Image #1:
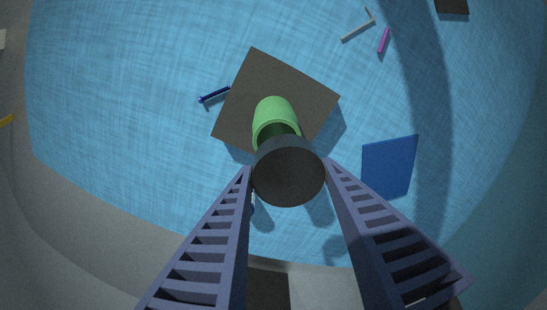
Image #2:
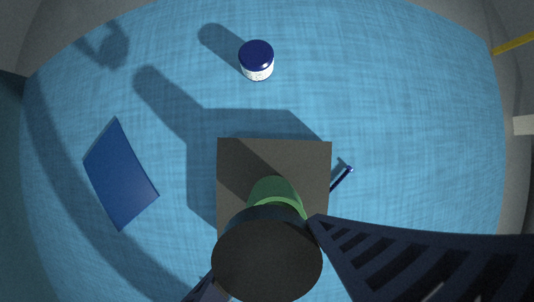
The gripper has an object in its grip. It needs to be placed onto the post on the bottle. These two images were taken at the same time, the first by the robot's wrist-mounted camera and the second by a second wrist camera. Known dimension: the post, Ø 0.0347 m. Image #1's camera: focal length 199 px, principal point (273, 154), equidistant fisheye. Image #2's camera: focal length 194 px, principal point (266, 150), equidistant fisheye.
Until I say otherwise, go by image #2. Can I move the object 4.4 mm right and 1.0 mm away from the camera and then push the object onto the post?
Yes. It's already straight, so go ahead.
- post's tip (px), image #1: (277, 141)
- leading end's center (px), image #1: (286, 164)
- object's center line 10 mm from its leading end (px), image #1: (287, 173)
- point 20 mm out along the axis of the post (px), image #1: (279, 155)
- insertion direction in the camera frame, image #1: [-0.03, -0.47, 0.88]
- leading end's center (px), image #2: (267, 247)
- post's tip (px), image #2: (275, 226)
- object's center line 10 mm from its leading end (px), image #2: (267, 260)
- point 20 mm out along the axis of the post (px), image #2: (277, 243)
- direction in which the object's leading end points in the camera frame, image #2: [0.02, -0.02, 1.00]
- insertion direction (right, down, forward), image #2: [0.01, -0.01, 1.00]
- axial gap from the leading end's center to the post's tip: 25.4 mm
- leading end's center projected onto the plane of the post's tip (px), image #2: (267, 224)
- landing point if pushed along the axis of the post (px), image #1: (282, 145)
